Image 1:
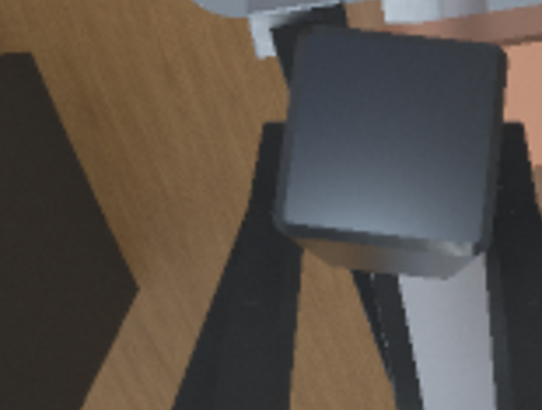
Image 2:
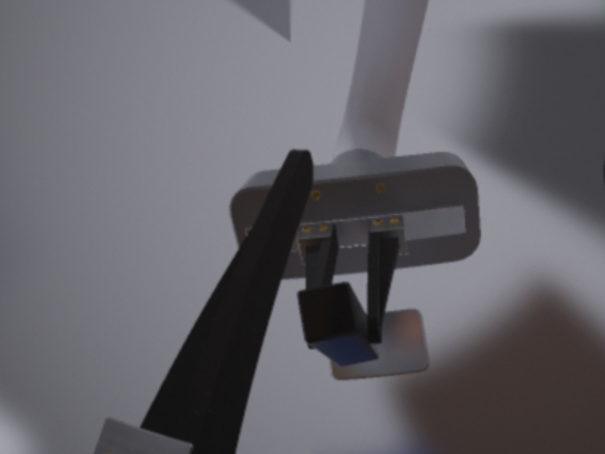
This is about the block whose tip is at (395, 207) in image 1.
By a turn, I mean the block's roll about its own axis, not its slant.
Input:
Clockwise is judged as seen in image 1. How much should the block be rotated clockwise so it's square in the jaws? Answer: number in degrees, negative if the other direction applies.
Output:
-6
